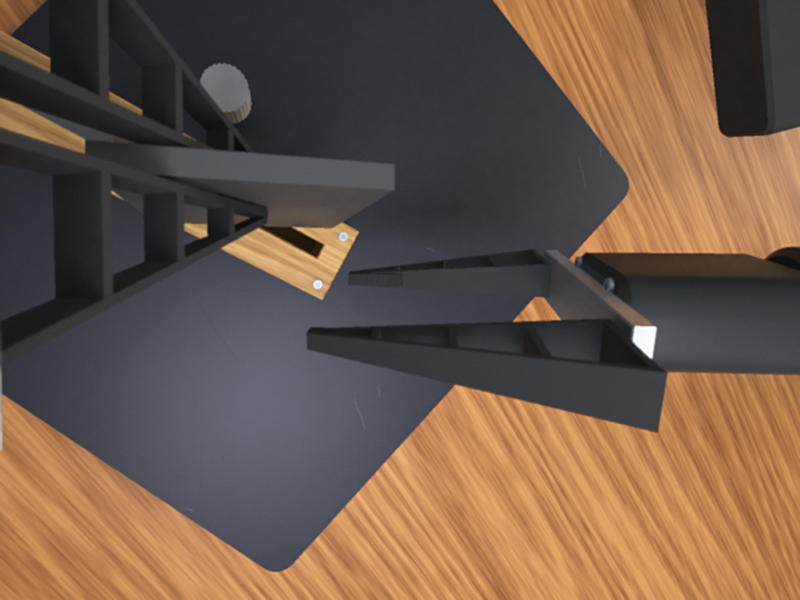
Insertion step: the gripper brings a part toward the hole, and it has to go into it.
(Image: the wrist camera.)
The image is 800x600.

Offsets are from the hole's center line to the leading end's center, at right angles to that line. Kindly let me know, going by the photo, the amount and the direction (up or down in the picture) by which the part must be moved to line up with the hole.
Up, 2.2 mm

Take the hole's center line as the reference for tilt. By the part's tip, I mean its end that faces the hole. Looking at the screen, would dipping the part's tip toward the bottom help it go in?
No

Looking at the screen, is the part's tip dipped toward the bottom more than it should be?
Yes

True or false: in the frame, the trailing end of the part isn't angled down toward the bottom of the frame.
True

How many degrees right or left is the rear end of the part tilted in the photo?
4° right.

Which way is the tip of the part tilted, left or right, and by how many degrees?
Left, 4 degrees

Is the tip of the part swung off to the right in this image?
No.

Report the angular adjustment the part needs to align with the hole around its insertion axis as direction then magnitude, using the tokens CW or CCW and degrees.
CW 27

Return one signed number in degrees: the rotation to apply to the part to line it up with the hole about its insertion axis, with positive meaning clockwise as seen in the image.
27
